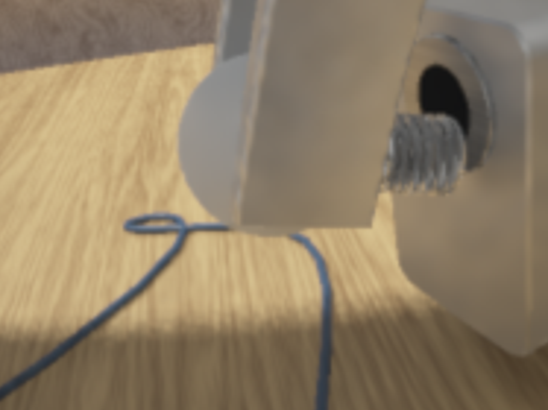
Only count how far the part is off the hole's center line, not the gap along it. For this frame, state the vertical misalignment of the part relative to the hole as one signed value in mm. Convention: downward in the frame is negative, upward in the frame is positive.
-10.3 mm

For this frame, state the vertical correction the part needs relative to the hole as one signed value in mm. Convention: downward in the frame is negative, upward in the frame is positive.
+10.3 mm

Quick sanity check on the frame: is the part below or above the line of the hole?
Below

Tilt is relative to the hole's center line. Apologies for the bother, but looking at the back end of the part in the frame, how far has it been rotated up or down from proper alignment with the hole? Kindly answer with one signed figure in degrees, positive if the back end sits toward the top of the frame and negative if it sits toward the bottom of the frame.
+20°

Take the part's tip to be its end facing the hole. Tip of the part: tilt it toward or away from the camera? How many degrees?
Away, 4°

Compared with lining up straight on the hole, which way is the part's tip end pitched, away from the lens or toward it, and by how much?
Toward the lens, 4°

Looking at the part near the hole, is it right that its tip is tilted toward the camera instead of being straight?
Yes
